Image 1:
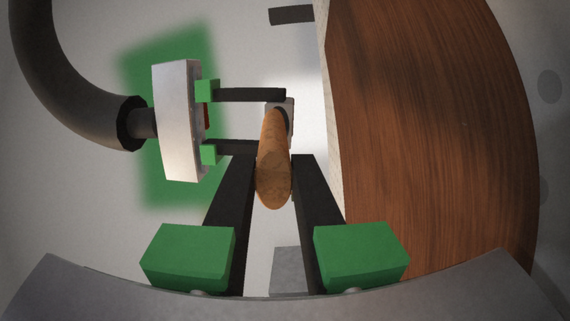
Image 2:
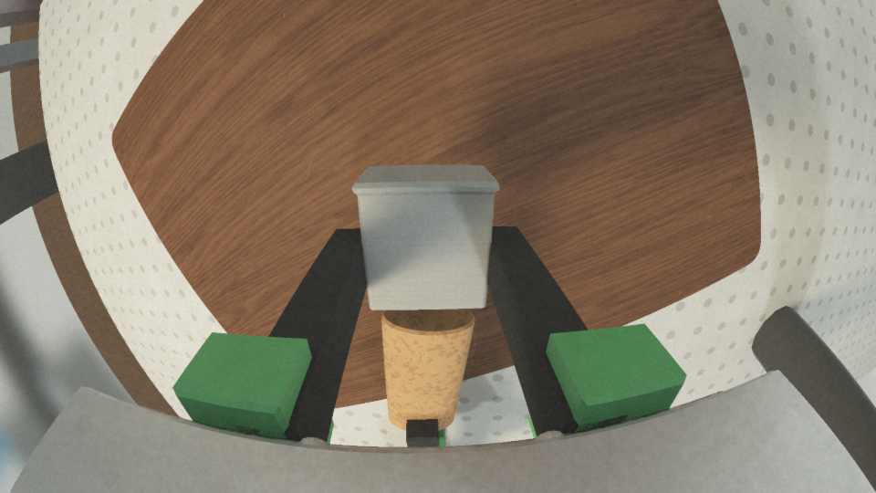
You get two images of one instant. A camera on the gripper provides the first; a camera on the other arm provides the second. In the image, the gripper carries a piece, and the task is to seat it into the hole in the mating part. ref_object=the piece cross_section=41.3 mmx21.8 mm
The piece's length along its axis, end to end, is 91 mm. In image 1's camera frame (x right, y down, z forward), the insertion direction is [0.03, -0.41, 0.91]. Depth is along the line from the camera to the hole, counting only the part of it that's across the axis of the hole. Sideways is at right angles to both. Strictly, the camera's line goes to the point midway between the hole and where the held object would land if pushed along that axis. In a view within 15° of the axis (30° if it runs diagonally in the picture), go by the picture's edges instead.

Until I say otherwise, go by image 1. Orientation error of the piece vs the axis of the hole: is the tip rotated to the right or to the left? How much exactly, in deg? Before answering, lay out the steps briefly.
Tip at (273, 129)
50 mm back along its center line: (273, 151)
If it were straight, that would be at (266, 147)
The difference has a component of 8.0 px to the right
At about 1.38 px/mm, that's 8.0 / 1.38 = 5.8 mm
Its back end leans asin(5.8 / 50) = 7° that way, so its tip points to the left
Answer: left, 7°
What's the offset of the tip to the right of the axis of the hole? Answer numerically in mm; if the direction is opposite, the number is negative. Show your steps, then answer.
Tip at (273, 129), hole at (278, 127)
Gap along the axis ≈ 10.9 mm
Pushed straight in, it lands at (274, 126)
Its miss has a component of 3.2 px to the left
Scale that way ≈ 1.01 px/mm
Offset = 3.2 / 1.01 = 3.2 mm
Answer: -3.2
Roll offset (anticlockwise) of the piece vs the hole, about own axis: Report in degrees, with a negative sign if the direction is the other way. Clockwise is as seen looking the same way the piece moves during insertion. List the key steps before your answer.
Across its tip, its midline runs from (263, 129) to (283, 129)
Matched to the hole, that would run from (263, 129) to (283, 129)
So it's rolled about 0°
Answer: 0
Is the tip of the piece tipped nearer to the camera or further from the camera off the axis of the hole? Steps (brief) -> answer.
If it were straight, the piece would be seen about 16° from end-on
It's seen about 19° from end-on
Its back end leans 19 - 16 = 3° further from the camera, so its tip points nearer to the camera
Answer: nearer
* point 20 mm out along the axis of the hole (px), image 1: (276, 132)
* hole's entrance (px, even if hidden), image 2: (427, 290)
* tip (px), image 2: (428, 315)
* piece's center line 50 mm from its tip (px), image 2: (423, 382)
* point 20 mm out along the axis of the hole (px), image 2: (428, 326)
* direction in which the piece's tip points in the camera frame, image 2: [0.09, -0.84, -0.53]
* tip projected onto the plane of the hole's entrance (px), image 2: (428, 294)
